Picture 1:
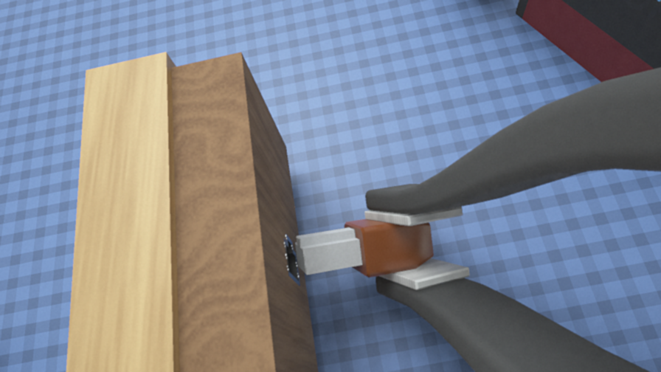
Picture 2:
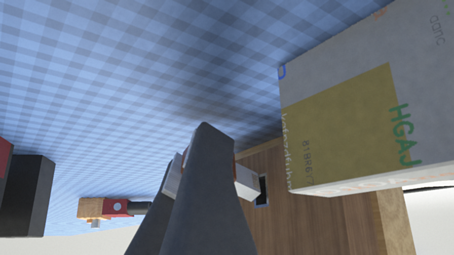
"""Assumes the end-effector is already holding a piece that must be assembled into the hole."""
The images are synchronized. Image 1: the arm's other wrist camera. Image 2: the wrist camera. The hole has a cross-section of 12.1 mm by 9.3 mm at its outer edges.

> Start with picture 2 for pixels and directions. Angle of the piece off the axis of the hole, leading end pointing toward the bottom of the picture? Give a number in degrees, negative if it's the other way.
+16
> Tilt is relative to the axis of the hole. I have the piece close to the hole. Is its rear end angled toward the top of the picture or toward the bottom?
Top
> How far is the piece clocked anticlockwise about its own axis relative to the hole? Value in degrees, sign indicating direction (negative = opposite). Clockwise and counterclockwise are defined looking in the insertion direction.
+27
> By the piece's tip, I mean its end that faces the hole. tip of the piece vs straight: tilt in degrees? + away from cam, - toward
-7°
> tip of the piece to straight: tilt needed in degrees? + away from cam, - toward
+7°
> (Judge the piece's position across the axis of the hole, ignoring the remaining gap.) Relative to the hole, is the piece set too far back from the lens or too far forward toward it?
Too far back from the lens, 1.7 mm.
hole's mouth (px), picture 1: [292, 263]
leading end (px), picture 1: [300, 258]
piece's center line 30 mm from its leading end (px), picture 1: [406, 239]
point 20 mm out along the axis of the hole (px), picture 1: [368, 248]
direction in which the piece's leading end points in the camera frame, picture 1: [-0.96, 0.13, -0.24]
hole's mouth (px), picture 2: [260, 190]
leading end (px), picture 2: [254, 187]
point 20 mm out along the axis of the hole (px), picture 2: [223, 186]
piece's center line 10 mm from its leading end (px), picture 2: [236, 178]
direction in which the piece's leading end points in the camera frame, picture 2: [0.82, 0.44, 0.37]
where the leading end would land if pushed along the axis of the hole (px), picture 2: [258, 187]
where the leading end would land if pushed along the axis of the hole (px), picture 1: [292, 259]
